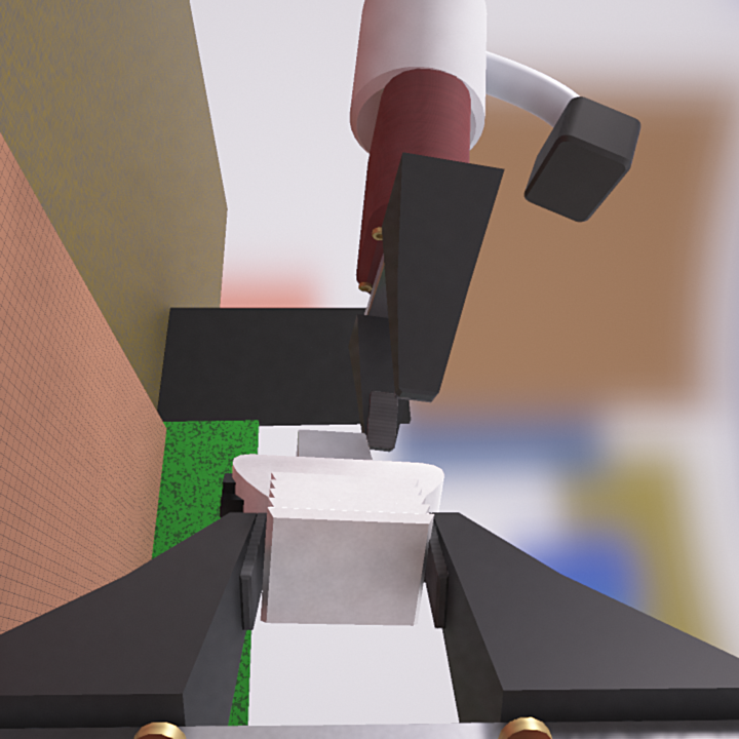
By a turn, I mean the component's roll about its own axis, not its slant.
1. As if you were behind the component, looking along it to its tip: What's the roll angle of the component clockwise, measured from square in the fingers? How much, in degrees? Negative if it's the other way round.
5
